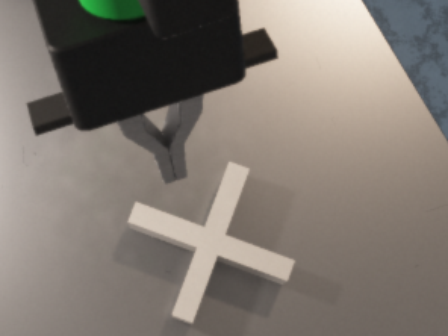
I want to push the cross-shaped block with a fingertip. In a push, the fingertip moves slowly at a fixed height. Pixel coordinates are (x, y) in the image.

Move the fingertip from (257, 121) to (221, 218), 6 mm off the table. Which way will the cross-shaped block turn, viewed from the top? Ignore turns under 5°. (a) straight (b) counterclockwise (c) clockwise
a
